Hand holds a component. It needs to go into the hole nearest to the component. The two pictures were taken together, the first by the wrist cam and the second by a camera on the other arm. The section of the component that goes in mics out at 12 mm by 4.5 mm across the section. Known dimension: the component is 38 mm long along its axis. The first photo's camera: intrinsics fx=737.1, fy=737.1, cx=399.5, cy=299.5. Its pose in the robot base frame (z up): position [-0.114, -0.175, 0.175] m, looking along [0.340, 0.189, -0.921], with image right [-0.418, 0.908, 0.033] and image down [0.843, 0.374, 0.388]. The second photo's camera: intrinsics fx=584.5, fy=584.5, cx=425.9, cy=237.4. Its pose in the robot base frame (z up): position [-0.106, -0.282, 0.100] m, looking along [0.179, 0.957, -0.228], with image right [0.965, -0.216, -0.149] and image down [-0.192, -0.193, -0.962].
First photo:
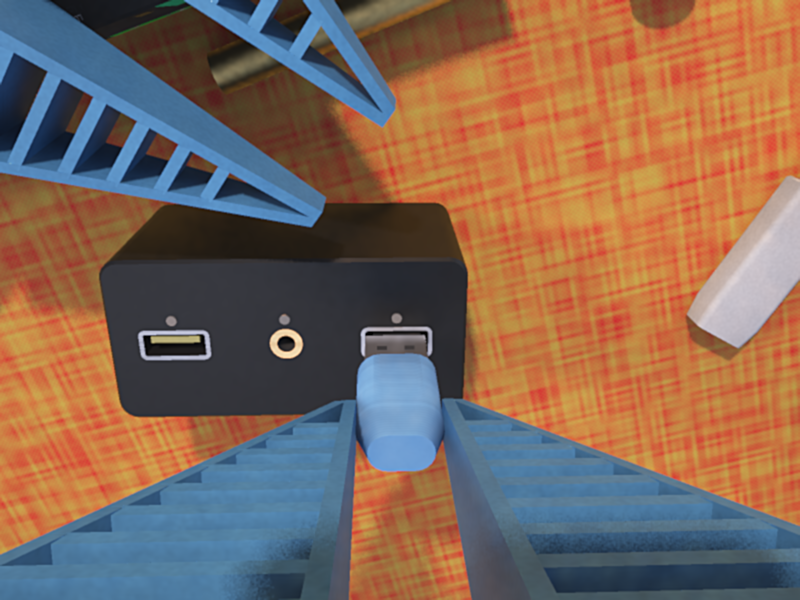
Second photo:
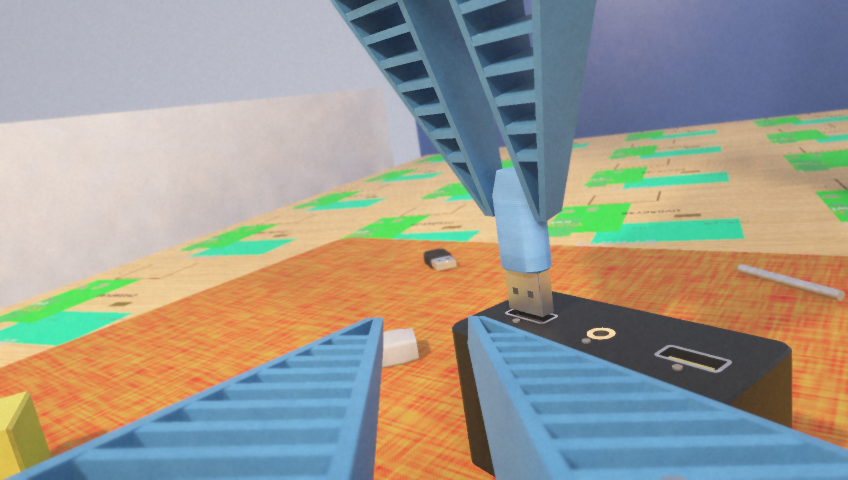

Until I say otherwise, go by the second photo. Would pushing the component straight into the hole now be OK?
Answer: Yes. It's lined up and straight, so push it straight in.
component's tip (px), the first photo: (395, 345)
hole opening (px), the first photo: (396, 342)
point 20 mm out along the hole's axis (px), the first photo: (399, 392)
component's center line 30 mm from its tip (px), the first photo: (399, 426)
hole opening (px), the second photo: (530, 314)
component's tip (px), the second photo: (531, 310)
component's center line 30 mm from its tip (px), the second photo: (518, 199)
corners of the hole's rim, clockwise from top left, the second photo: (506, 312), (520, 306), (556, 316), (542, 322)
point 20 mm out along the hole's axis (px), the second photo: (522, 241)
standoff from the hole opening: 1.2 mm
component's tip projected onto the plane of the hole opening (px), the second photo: (531, 314)
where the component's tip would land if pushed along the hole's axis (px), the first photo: (394, 342)
